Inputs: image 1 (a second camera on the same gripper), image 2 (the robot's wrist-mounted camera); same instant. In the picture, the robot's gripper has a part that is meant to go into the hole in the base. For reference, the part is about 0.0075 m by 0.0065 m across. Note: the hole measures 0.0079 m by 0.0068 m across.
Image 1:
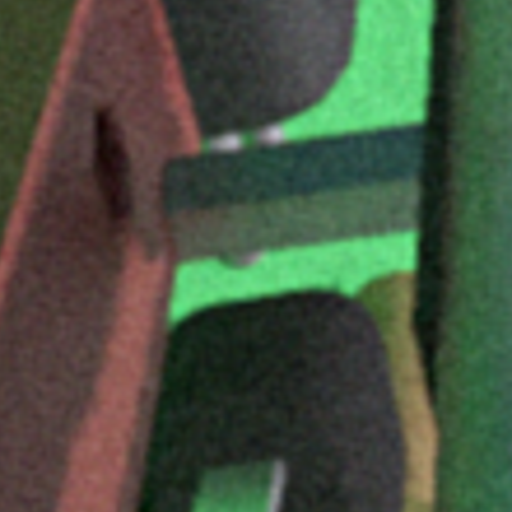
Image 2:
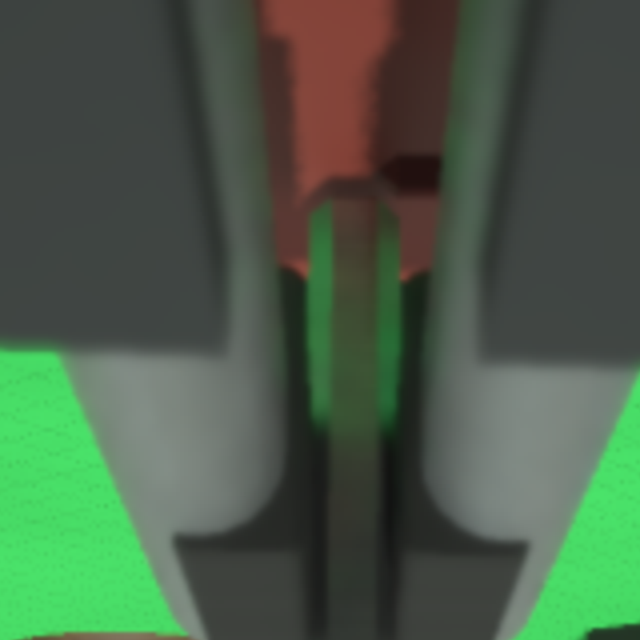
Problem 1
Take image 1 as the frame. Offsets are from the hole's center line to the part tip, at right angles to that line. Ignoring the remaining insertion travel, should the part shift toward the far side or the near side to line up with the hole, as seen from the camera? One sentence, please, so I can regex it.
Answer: It should shift toward the near side.
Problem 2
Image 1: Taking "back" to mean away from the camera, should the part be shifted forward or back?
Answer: forward
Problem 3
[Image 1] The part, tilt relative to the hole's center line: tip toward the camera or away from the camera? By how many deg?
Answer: Away, 1°
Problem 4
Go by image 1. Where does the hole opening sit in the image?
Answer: (113, 165)
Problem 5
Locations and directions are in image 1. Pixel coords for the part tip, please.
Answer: (173, 210)
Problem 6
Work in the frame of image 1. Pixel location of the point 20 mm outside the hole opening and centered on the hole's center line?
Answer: (446, 108)
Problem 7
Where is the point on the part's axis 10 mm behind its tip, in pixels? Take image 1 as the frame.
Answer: (333, 187)
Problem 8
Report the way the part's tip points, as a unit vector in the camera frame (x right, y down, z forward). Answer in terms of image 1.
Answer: [-0.99, 0.15, 0.05]
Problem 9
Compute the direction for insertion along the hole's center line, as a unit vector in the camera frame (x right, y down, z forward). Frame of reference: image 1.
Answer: [-0.98, 0.17, 0.03]
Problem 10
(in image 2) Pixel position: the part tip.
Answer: (355, 211)
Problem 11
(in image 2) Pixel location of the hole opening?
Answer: (424, 176)
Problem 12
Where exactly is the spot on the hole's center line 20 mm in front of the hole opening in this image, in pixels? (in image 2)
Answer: (427, 413)
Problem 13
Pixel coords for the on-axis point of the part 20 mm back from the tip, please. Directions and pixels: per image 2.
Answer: (353, 443)
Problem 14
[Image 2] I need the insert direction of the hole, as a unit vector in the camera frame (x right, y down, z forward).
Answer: [-0.02, -0.99, 0.14]
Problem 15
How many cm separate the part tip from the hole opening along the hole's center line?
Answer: 0.19 cm
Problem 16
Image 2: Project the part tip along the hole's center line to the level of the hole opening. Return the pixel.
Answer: (355, 190)
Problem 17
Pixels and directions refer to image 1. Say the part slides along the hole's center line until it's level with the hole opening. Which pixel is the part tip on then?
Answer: (143, 215)
